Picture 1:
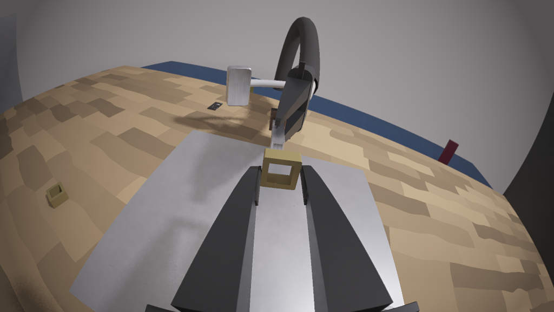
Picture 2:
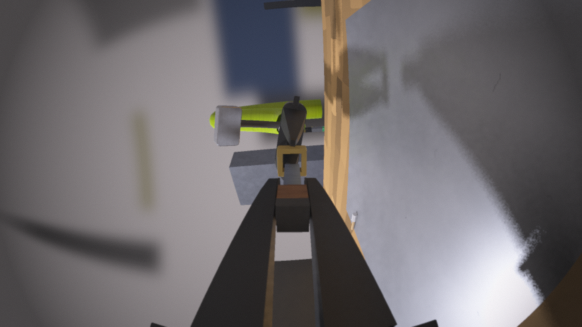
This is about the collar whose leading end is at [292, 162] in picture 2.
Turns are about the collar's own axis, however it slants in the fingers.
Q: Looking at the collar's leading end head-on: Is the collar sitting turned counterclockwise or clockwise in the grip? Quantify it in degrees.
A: Counterclockwise, 10 degrees
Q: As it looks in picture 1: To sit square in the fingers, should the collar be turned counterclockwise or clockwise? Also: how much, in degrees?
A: Counterclockwise, 10 degrees
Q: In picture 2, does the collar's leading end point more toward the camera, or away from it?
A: Toward
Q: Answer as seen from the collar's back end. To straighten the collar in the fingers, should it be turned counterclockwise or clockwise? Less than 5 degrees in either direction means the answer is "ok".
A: Counterclockwise
